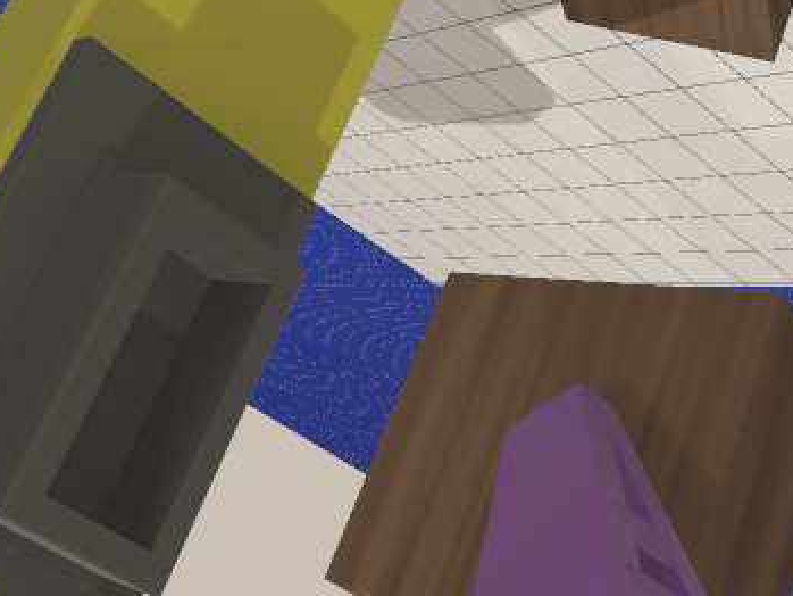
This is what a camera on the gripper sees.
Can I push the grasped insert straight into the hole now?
Yes. It's lined up and straight, so slide it straight in.

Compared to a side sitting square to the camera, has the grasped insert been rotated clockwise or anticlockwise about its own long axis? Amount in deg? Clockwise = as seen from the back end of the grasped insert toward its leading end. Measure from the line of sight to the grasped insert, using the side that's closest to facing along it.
16 degrees clockwise
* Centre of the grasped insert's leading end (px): [430, 445]
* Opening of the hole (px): [166, 383]
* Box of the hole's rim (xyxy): [45, 220, 273, 552]
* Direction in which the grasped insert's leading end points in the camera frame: [-0.60, 0.08, 0.79]
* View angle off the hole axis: 33 degrees
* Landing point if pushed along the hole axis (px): [173, 394]
